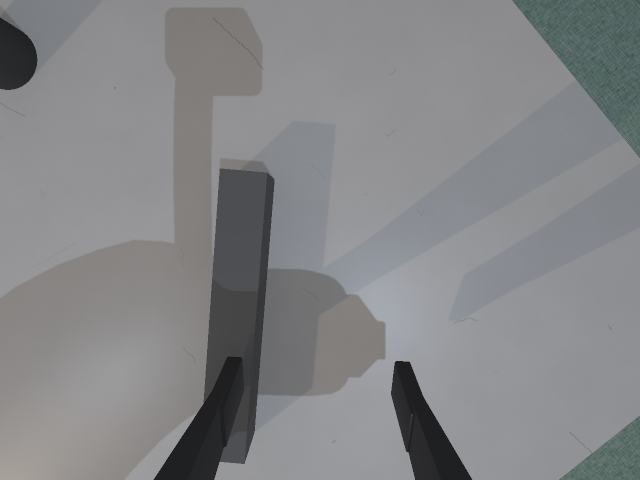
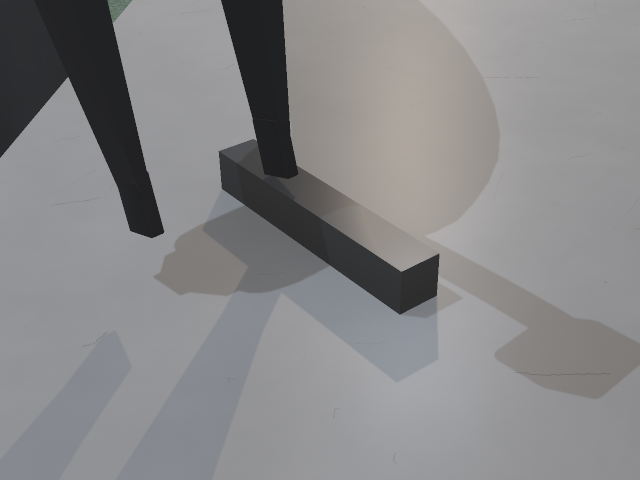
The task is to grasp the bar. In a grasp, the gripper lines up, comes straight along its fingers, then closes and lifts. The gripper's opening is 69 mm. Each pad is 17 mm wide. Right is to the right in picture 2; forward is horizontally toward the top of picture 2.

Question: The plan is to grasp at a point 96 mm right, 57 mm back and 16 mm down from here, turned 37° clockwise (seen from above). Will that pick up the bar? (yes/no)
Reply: no
